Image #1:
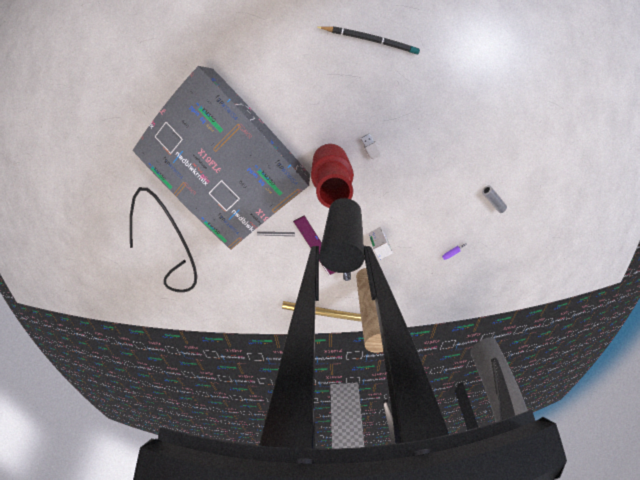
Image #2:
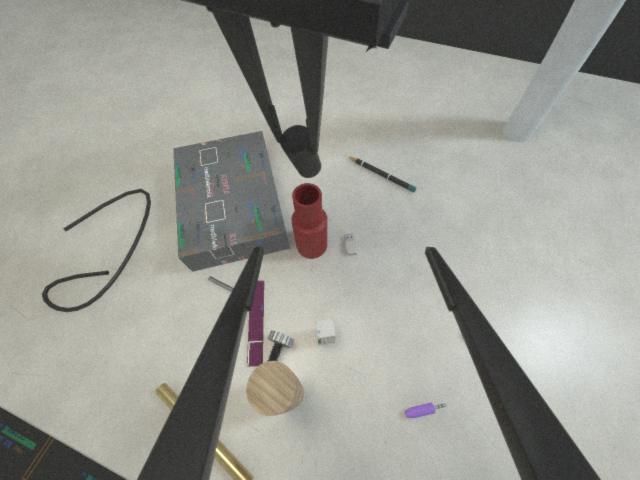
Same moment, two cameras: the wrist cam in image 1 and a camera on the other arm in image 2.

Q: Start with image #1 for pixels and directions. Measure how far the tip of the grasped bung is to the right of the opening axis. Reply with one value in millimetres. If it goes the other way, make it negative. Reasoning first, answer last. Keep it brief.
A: Leading end at (345, 211), opening at (334, 191)
Gap along the axis ≈ 43.8 mm
Pushed straight in, it lands at (340, 190)
Its miss has a component of 6.1 px to the right
Scale that way ≈ 1.2 px/mm
Offset = 6.1 / 1.2 = 5.1 mm
Answer: +5.1

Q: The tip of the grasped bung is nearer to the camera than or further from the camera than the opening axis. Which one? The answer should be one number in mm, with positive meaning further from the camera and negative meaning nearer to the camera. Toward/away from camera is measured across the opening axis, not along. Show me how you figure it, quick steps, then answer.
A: Image #1: leading end at (345, 211), opening at (334, 191)
Image #2: leading end at (309, 167), opening at (306, 194)
Let g be the gap along the axis, d the offset away from image #1's camera, and s the offset to the right in image #1
s ≈ 5.1 mm
In image #1 it looks 14.4 mm out along the axis: 0.34 g + 0.94 d - 0.03 s = 14.4
In image #2 it looks 24.9 mm out along the axis: 0.59 g - 0.76 d - 0.27 s = 24.9
Solving: g = 44.0 mm, d = -0.4 mm
Answer: -0.4

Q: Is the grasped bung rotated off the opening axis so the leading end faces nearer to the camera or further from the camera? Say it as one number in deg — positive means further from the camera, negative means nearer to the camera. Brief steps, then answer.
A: Leading end at (345, 211)
30 mm back along its center line: (342, 242)
If it were straight, that would be at (349, 232)
The difference has a component of 9.4 px further from the camera
At about 1.46 px/mm, that's 9.4 / 1.46 = 6.4 mm
Its rear end leans asin(6.4 / 30) = 12° that way, so its leading end points nearer to the camera
Answer: -12

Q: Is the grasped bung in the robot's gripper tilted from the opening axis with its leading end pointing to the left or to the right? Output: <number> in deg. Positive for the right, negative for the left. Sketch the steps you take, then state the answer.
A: Leading end at (345, 211)
30 mm back along its center line: (342, 242)
If it were straight, that would be at (349, 232)
The difference has a component of 7.9 px to the left
At about 1.67 px/mm, that's 7.9 / 1.67 = 4.7 mm
Its rear end leans asin(4.7 / 30) = 9° that way, so its leading end points to the right
Answer: +9
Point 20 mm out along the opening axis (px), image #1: (336, 200)
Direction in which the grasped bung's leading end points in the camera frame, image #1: [0.11, -0.69, 0.72]
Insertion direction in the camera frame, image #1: [0.00, -0.50, 0.87]
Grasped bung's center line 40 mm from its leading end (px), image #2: (296, 141)
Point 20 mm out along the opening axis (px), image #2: (305, 182)
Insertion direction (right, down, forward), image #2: [0.02, 0.47, 0.88]
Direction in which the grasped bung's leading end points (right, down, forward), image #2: [0.23, 0.30, 0.93]
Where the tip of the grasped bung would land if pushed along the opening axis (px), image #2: (311, 195)
